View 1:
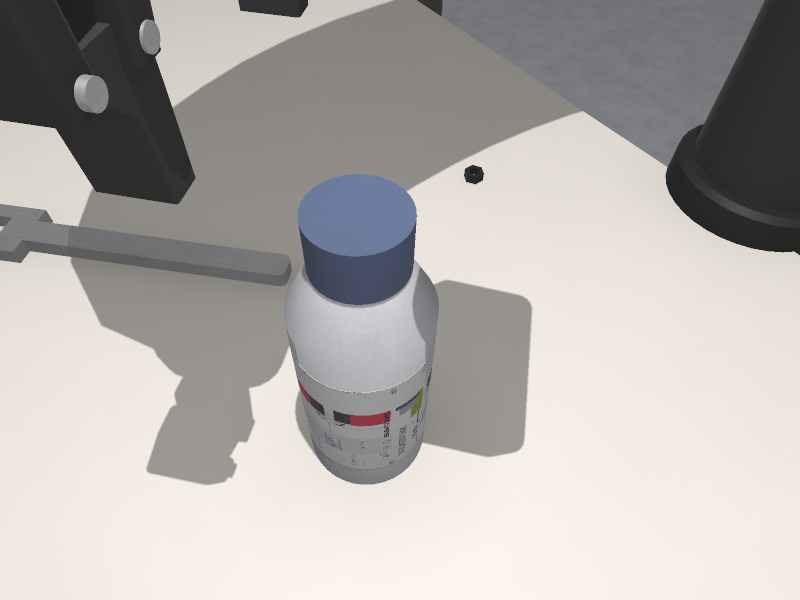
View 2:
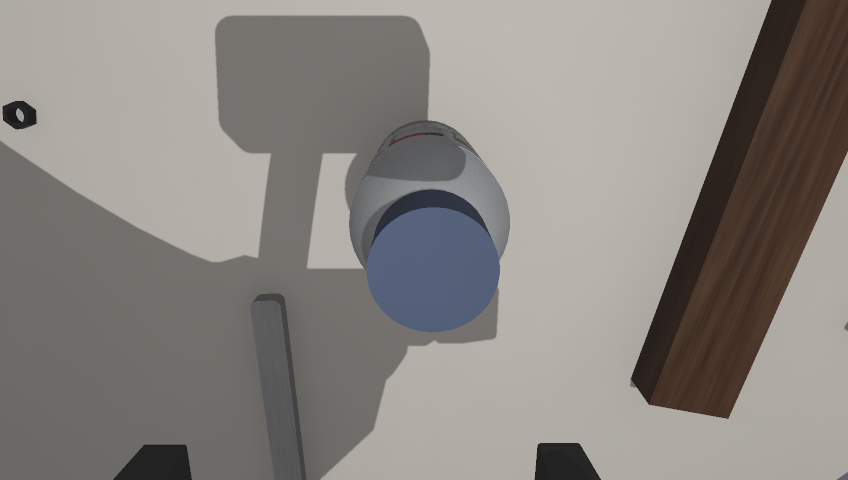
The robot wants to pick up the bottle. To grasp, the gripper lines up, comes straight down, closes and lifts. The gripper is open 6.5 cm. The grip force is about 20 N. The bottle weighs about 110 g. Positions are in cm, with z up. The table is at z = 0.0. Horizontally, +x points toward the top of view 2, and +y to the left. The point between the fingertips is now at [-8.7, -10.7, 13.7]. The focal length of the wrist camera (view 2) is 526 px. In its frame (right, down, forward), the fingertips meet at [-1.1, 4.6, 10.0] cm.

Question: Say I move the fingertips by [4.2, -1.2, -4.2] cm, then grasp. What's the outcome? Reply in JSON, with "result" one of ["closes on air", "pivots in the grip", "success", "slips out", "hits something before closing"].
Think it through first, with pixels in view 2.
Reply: Open fingertips: [292, 209] and [560, 209]
Their height above the table: 9.5 cm
Way in: clear.
The fingers overlap it by 2.1 cm from their tips.
Width at the pads: 2.9 cm
Once gripped, the pads press on it about 15° from head-on.
Weight: about 110 g
Center of mass: [427, 201], 0.7 cm horizontally from the middle of where it's gripped
The pads can hold that.
Answer: {"result": "success"}

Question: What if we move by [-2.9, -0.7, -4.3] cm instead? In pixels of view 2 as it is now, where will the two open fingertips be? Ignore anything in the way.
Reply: [292, 451] and [520, 450]
